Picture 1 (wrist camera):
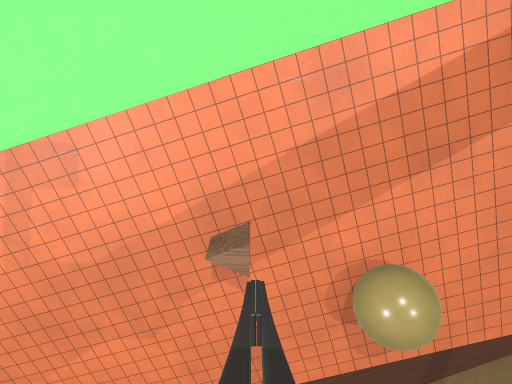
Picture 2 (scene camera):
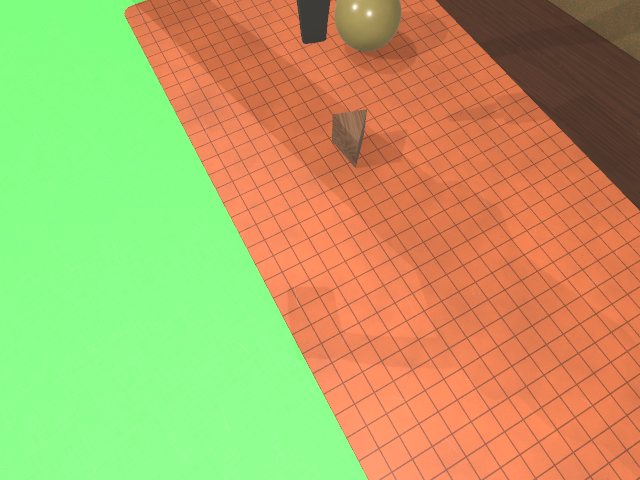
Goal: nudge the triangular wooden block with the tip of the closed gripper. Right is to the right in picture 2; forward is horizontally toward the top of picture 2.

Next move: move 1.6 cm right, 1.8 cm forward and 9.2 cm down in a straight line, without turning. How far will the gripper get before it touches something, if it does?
All the way
